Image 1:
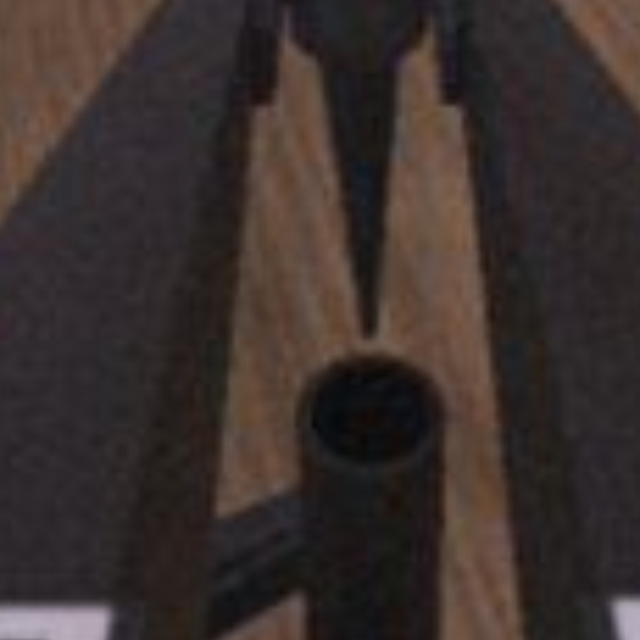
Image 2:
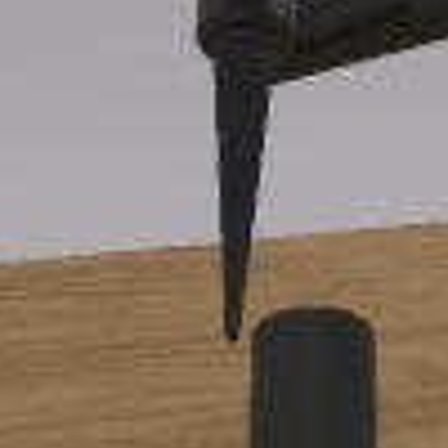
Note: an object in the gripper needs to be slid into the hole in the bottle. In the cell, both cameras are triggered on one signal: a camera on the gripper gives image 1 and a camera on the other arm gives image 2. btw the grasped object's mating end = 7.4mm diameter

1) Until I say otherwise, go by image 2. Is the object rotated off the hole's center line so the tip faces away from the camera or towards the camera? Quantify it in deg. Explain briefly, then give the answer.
Tip at (232, 339)
30 mm back along its center line: (242, 104)
If it were straight, that would be at (237, 107)
The difference has a component of 3.2 px towards the camera
At about 5.37 px/mm, that's 3.2 / 5.37 = 0.6 mm
Its back end leans asin(0.6 / 30) = 1° that way, so its tip points away from the camera
Final answer: Away, 1 degree
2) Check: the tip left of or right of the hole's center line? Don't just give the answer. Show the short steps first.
Tip at (232, 339), hole at (313, 337)
Gap along the axis ≈ 0.2 mm
Pushed straight in, it lands at (232, 340)
Its miss has a component of 81.4 px left
Scale that way ≈ 9.44 px/mm
Offset = 81.4 / 9.44 = 8.6 mm
Final answer: Left
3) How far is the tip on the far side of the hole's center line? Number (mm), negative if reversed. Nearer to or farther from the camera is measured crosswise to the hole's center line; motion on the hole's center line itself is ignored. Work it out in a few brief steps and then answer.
Image 2: tip at (232, 339), hole at (313, 337)
Image 1: tip at (368, 333), hole at (371, 413)
Let g be the gap along the axis, d the offset away from image 2's camera, and s the offset to the right in image 2
s ≈ -8.6 mm
In image 2 it looks -0.2 mm out along the axis: 0.88 g - 0.48 d - 0.01 s = -0.2
In image 1 it looks -0.2 mm across the axis (right is positive): 0.99 d + 0.12 s = -0.2
Solving: g = 0.1 mm, d = 0.8 mm
Final answer: +0.8
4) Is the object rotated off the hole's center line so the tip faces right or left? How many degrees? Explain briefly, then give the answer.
Tip at (232, 339)
30 mm back along its center line: (242, 104)
If it were straight, that would be at (237, 107)
The difference has a component of 4.5 px right
At about 8.81 px/mm, that's 4.5 / 8.81 = 0.5 mm
Its back end leans asin(0.5 / 30) = 1° that way, so its tip points left
Final answer: Left, 1 degree
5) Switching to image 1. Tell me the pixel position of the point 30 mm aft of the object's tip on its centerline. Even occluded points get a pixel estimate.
(360, 99)
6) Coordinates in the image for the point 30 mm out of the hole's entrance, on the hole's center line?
(369, 173)
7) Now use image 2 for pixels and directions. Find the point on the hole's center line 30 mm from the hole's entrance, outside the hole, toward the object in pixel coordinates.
(313, 105)
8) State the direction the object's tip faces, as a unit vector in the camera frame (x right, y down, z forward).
[-0.02, 0.91, -0.41]
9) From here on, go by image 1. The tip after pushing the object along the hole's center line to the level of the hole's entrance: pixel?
(368, 334)
